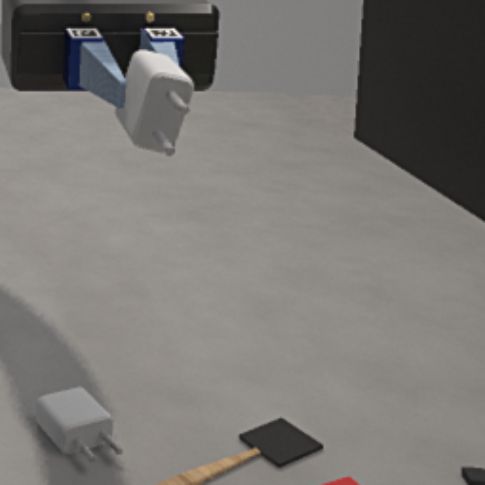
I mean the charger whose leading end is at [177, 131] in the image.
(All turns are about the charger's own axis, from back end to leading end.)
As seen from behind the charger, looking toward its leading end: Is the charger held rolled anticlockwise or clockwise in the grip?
anticlockwise
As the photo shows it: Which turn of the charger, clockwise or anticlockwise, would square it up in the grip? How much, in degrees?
anticlockwise, 13 degrees
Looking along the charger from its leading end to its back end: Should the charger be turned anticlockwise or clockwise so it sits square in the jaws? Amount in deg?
anticlockwise, 13 degrees
